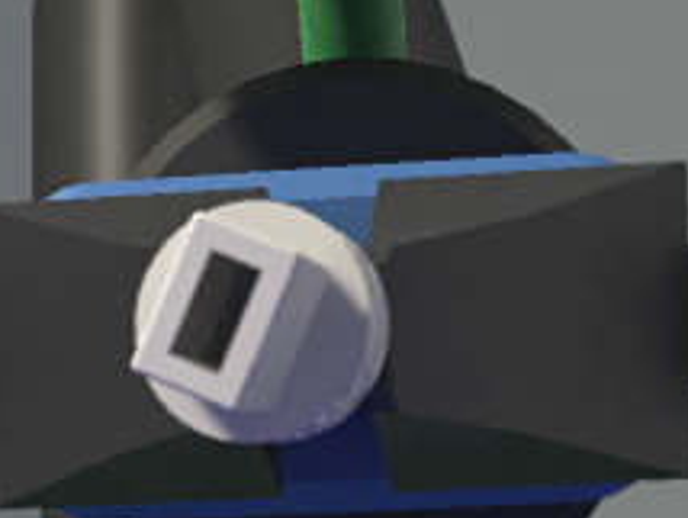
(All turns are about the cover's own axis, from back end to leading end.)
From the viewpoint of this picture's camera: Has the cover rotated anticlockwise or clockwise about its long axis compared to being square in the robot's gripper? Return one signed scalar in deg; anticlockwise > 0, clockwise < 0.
-26

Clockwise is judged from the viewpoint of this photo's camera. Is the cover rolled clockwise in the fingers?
Yes

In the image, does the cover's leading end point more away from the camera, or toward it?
Toward

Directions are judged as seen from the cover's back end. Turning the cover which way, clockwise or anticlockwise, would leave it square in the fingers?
Clockwise
